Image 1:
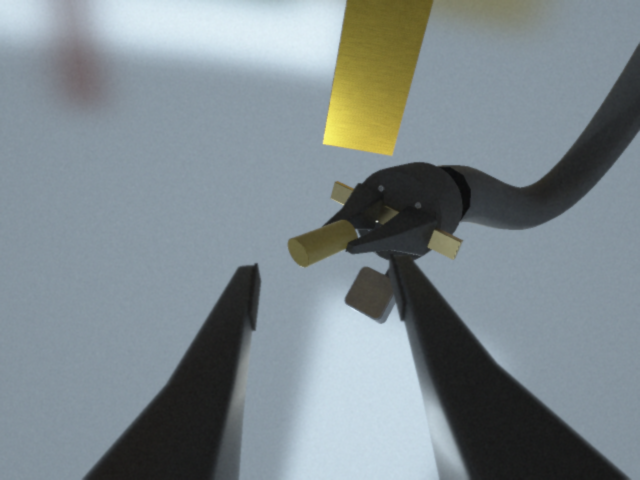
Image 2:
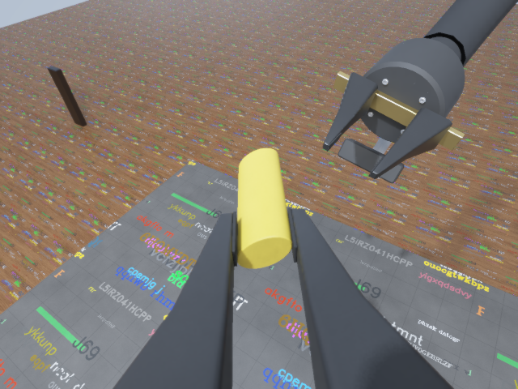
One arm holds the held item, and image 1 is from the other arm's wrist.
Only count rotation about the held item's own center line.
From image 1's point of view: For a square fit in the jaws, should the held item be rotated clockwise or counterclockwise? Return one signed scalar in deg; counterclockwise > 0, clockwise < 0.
29.9
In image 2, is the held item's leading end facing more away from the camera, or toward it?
Away
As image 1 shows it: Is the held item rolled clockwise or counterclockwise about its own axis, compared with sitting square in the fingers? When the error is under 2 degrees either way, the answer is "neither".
Clockwise
